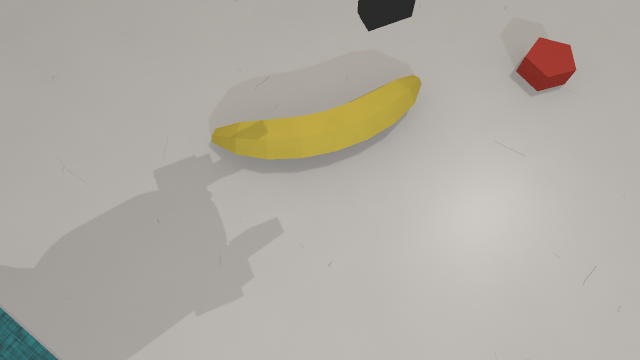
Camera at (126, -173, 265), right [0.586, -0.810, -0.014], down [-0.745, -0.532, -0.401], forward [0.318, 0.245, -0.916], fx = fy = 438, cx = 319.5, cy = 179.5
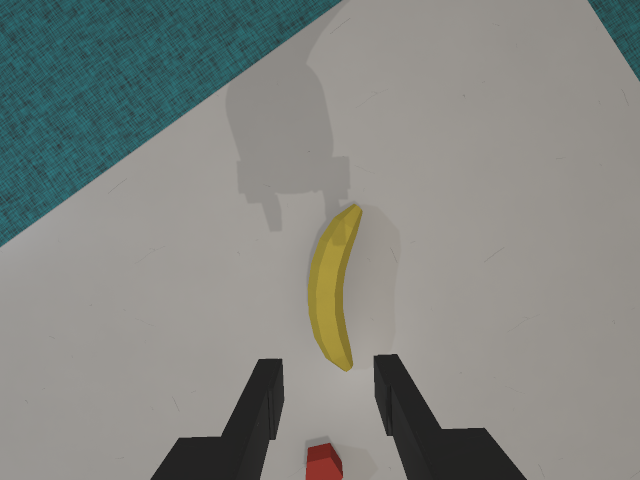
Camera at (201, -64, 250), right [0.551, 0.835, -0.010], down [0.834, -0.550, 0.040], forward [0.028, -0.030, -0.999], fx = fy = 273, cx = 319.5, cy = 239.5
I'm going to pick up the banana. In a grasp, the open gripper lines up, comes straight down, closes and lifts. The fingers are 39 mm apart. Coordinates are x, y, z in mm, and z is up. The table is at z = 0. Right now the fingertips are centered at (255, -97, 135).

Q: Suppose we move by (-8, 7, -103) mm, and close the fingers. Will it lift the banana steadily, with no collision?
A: No

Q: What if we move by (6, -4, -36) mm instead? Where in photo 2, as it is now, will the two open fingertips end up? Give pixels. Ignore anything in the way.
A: (292, 356) and (361, 353)

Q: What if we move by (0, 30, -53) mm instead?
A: (335, 307) and (398, 304)

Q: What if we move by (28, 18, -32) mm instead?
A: (347, 371) and (418, 369)

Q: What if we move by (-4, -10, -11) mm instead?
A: (264, 370) and (346, 367)

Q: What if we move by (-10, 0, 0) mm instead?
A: (271, 360) and (361, 357)

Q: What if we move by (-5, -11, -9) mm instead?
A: (260, 372) and (343, 369)

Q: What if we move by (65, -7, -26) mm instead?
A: (347, 457) and (419, 455)
